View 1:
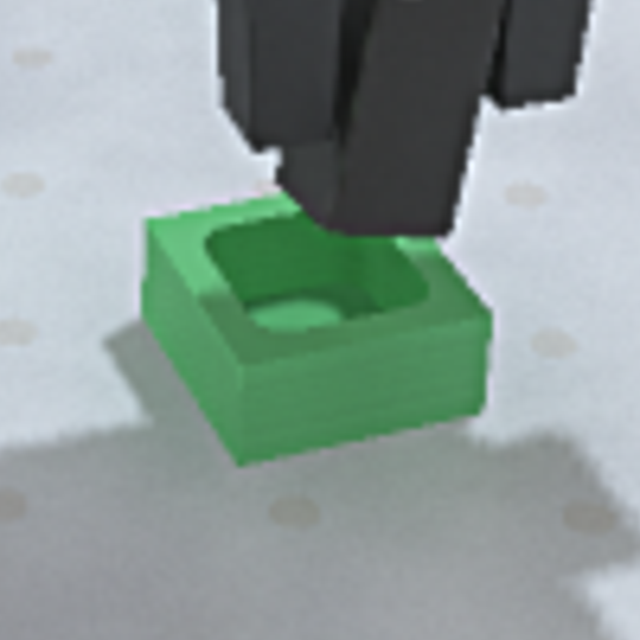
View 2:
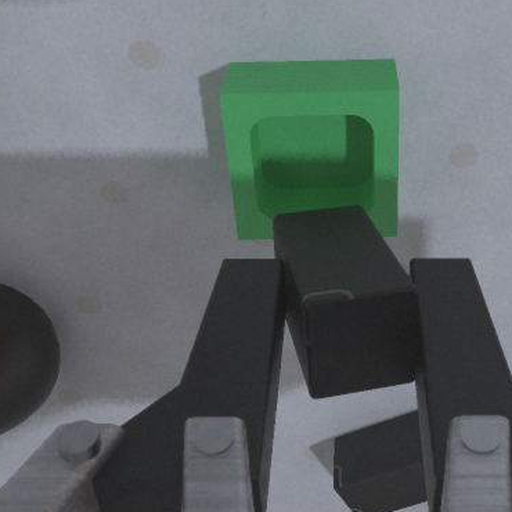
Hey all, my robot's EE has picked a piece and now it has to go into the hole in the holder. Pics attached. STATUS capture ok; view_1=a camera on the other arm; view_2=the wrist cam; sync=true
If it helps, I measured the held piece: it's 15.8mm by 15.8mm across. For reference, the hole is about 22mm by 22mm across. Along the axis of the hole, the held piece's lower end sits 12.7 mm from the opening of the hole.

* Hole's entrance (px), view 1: (314, 265)
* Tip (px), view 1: (360, 212)
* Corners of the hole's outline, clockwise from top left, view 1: (191, 232), (362, 199), (442, 300), (264, 337)
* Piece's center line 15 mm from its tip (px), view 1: (388, 84)
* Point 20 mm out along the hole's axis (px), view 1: (324, 118)
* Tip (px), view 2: (319, 250)
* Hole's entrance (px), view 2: (313, 169)
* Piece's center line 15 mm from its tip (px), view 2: (339, 292)
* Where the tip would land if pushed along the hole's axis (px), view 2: (321, 209)
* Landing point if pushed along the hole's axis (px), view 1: (354, 305)

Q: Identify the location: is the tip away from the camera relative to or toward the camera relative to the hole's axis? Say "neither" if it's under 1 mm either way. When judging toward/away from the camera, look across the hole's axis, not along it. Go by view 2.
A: Away

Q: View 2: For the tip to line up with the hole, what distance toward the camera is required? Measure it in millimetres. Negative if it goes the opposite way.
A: 9

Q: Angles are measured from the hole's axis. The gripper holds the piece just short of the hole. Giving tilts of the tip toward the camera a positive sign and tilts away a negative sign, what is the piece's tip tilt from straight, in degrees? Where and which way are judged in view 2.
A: -11°

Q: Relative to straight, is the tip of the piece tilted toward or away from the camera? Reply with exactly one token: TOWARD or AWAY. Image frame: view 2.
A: AWAY

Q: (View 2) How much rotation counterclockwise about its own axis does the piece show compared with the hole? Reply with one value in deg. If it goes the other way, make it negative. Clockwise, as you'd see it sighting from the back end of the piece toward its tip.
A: -1

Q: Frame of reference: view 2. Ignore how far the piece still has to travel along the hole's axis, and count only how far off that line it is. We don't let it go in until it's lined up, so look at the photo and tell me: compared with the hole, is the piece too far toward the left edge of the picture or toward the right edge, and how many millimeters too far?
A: Toward the right edge, 2 mm

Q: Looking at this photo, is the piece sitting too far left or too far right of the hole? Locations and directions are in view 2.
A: It's sitting too far right.

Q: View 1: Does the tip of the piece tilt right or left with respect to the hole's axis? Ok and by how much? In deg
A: 8° left

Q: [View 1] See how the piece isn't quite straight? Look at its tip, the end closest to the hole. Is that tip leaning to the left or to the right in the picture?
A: Left
